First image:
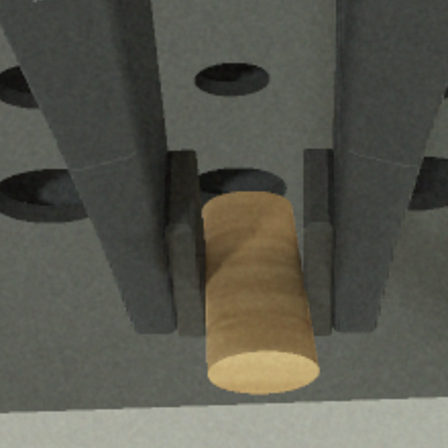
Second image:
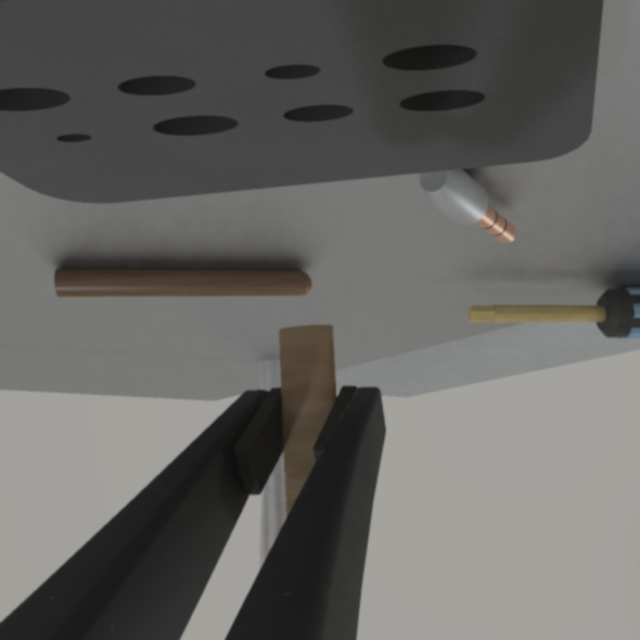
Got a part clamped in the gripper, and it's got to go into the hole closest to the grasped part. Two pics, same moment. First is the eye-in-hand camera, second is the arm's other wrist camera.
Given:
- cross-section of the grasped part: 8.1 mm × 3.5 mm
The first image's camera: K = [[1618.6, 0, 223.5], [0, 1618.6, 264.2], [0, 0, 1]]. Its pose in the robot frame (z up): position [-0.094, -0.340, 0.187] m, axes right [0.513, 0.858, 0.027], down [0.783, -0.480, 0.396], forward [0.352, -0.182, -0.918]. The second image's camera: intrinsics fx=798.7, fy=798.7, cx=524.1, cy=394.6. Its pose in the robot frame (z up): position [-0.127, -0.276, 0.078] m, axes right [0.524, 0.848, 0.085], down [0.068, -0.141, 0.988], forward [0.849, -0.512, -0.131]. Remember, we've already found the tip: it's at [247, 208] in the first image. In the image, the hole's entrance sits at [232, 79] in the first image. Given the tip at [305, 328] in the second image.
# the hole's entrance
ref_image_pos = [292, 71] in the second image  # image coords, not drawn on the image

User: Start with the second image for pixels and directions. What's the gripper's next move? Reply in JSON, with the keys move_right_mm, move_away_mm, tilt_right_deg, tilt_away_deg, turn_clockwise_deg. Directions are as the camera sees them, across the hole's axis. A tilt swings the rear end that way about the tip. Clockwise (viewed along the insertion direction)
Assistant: {"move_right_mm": -0.1, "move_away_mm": 0.1, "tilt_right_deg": 0, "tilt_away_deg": 0, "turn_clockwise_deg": 0}
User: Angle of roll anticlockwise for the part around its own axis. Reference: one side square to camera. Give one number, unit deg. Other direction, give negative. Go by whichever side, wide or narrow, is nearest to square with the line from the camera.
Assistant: 17
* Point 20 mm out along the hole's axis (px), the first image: [238, 136]
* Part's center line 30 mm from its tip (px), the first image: [261, 356]
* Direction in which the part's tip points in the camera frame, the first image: [-0.02, -0.40, 0.92]
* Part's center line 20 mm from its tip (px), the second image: [312, 462]
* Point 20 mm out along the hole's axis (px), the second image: [298, 195]
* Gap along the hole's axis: 40.7 mm
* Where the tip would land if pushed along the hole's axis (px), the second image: [293, 71]
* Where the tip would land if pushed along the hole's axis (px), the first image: [233, 78]
